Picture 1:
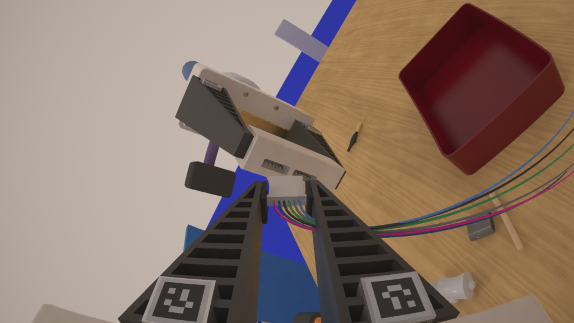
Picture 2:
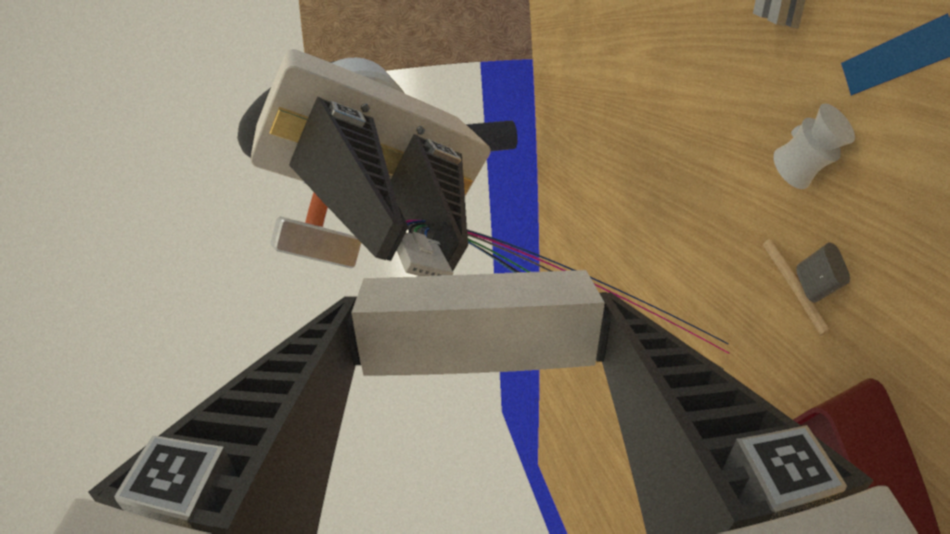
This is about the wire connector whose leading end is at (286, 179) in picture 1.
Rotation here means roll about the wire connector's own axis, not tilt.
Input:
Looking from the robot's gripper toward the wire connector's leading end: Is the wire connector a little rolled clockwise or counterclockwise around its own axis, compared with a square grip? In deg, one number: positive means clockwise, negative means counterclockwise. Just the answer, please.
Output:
0
